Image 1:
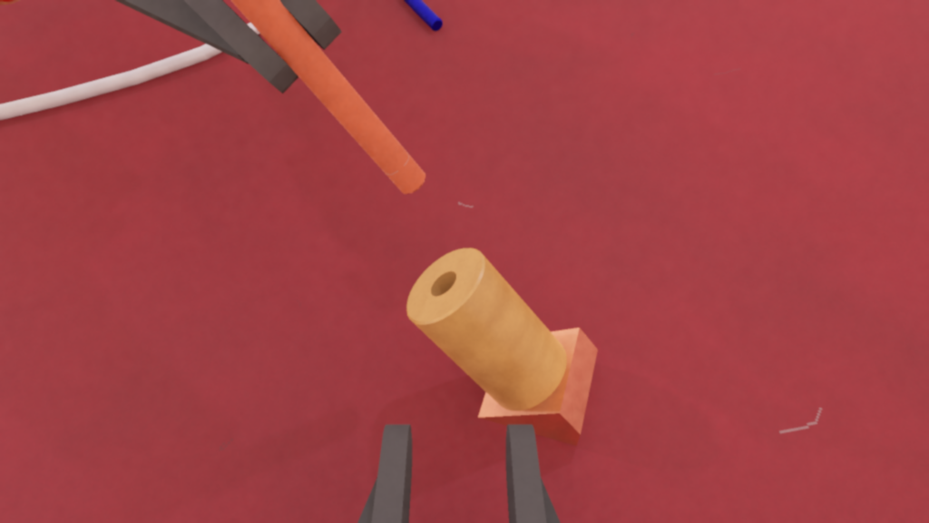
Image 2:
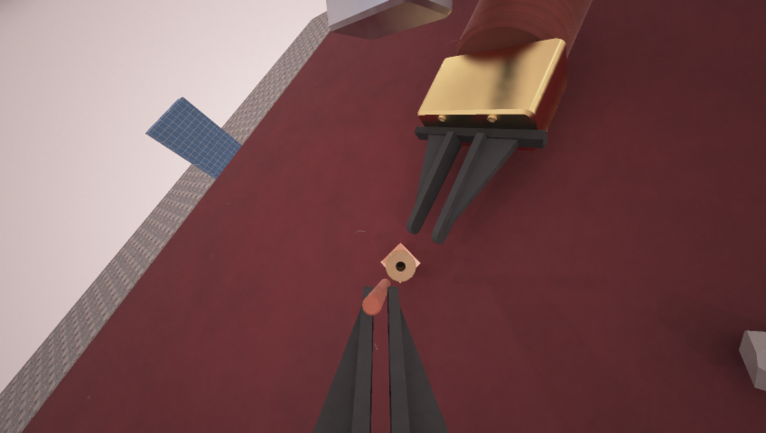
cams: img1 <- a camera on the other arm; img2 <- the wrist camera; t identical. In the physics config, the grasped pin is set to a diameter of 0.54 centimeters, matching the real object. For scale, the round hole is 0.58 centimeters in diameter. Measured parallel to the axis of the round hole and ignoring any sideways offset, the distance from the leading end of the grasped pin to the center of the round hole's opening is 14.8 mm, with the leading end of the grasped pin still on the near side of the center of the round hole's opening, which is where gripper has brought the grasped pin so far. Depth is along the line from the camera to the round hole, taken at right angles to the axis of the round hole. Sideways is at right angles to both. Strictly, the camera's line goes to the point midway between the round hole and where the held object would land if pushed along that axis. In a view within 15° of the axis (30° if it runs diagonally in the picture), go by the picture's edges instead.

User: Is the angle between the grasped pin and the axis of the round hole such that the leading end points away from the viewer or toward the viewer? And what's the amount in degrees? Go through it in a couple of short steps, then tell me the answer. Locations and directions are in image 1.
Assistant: Leading end at [415, 184]
30 mm back along its center line: [299, 51]
If it were straight, that would be at [296, 50]
The difference has a component of 1.7 px toward the viewer
At about 0.85 px/mm, that's 1.7 / 0.85 = 2.0 mm
Its rear end leans asin(2.0 / 30) = 4° that way, so its leading end points away from the viewer
=> away, 4°

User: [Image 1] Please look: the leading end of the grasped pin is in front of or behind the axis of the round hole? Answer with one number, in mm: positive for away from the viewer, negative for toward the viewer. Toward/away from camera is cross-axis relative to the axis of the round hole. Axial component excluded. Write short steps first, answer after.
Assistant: Leading end at [415, 184], round hole at [443, 283]
Gap along the axis ≈ 14.8 mm
Pushed straight in, it lands at [462, 238]
Its miss has a component of 20.0 px away from the viewer
Scale that way ≈ 2.63 px/mm
Offset = 20.0 / 2.63 = 7.6 mm
=> 7.6

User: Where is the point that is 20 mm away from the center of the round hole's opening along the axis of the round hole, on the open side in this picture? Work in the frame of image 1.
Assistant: [371, 208]

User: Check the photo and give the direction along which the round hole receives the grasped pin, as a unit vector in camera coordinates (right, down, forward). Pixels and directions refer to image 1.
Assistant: [0.58, 0.64, 0.49]

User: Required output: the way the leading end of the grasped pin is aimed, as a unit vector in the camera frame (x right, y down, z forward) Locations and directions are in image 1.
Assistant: [0.56, 0.62, 0.55]

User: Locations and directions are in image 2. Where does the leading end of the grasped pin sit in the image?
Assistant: [385, 283]

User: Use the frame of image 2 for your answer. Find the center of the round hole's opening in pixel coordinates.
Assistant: [400, 266]

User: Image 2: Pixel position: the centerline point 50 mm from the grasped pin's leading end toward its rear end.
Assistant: [376, 297]

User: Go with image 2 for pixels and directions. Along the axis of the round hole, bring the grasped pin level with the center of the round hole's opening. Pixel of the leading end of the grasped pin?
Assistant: [386, 279]

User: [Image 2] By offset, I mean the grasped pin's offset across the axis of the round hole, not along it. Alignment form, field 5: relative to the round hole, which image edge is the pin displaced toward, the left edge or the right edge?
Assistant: Left edge

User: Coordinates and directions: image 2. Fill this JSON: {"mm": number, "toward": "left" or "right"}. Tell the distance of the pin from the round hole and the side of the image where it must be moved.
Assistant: {"mm": 8.2, "toward": "right"}
